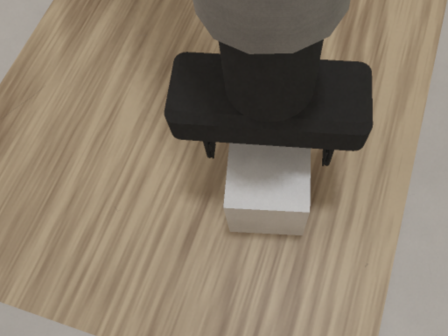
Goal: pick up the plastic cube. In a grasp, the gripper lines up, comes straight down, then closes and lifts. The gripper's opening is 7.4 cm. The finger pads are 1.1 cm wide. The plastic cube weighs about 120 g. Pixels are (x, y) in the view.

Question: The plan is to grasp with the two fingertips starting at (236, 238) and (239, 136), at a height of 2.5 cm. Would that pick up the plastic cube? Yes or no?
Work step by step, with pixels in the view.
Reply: Way in: clear.
The fingers overlap it by 2.6 cm from their tips.
Width at the pads: 5.1 cm
Once gripped, the pads press on it head-on.
Weight: about 120 g
Center of mass: (268, 186), 2.3 cm horizontally from the middle of where it's gripped
The pads can hold that.
Answer: Yes
